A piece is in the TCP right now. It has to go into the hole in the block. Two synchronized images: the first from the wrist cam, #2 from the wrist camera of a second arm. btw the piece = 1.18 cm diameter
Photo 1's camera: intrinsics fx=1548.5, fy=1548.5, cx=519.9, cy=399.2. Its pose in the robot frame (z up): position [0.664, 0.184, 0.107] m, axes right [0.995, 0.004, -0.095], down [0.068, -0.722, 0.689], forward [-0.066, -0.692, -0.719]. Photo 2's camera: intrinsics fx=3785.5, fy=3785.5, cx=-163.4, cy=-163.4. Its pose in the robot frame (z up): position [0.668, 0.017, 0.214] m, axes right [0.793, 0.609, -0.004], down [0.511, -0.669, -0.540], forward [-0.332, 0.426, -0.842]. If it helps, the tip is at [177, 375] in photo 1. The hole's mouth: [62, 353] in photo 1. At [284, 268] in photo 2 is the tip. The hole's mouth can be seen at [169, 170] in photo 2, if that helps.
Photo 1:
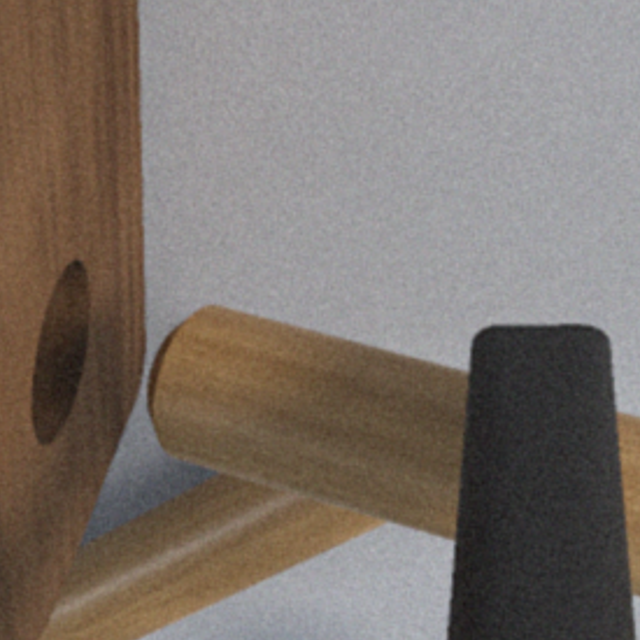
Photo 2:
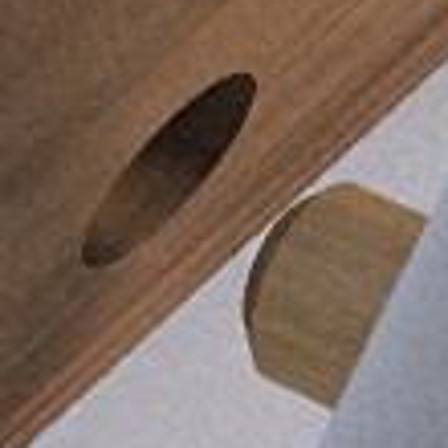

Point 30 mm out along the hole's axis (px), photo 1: [459, 423]
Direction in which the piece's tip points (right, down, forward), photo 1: [-0.93, -0.25, 0.28]
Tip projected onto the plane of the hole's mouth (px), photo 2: [170, 168]
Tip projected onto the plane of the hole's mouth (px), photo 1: [61, 355]

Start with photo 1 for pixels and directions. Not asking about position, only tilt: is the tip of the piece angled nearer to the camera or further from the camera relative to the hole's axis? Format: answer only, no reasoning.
Further

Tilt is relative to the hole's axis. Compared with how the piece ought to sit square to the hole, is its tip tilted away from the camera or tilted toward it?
Away from the camera

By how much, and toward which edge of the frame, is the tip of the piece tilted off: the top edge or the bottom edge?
5° toward the top edge

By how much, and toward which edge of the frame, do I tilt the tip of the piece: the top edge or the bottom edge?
5° toward the bottom edge
